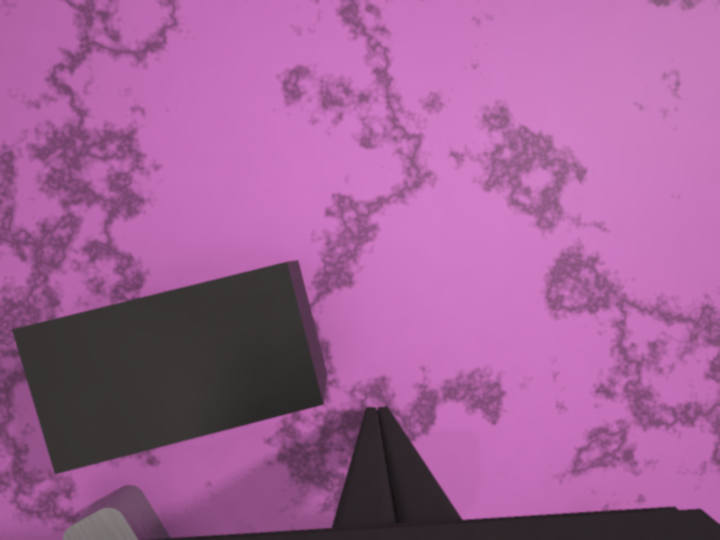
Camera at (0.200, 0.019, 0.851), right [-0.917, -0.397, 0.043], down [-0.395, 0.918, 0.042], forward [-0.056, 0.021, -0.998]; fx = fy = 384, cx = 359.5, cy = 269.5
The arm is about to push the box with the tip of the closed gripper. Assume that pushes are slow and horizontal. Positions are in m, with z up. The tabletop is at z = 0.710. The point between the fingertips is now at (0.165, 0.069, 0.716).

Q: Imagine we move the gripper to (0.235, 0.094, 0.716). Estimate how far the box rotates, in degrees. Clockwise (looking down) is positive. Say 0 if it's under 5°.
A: 10

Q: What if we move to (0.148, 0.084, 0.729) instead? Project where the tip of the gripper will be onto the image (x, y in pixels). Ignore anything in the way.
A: (411, 499)
